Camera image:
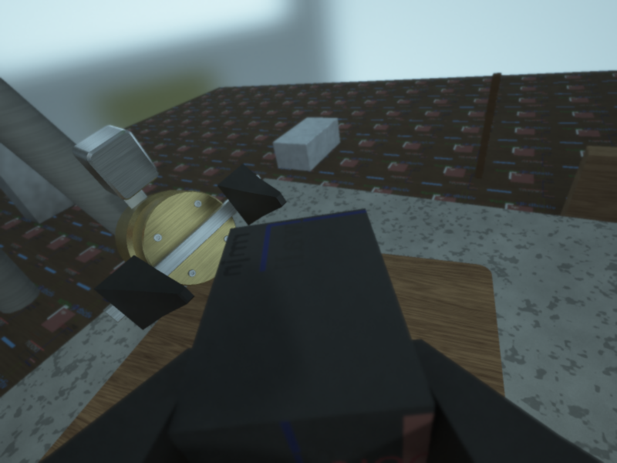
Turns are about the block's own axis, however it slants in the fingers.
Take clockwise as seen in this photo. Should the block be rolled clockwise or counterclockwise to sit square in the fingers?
Clockwise

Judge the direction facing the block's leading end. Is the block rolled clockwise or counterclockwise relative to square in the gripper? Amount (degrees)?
Clockwise, 7°

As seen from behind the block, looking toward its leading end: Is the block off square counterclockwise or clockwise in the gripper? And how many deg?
Counterclockwise, 7°
